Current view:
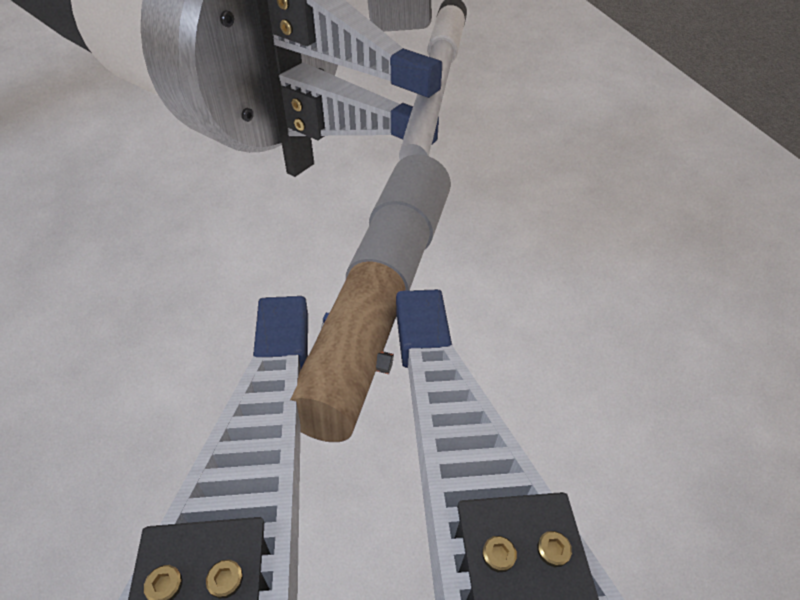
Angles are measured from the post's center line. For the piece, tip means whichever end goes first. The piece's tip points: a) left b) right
b
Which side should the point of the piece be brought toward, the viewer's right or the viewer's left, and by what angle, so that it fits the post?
The viewer's left, 6°
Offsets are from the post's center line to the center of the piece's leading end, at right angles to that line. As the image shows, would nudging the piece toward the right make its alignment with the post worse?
Yes
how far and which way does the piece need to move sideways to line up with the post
4.0 mm left
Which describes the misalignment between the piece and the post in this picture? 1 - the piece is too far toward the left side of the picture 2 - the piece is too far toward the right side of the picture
2
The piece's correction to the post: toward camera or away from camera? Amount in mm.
Toward camera, 0.7 mm.
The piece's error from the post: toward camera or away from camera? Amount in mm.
Away from camera, 0.7 mm.
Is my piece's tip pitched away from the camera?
Yes.
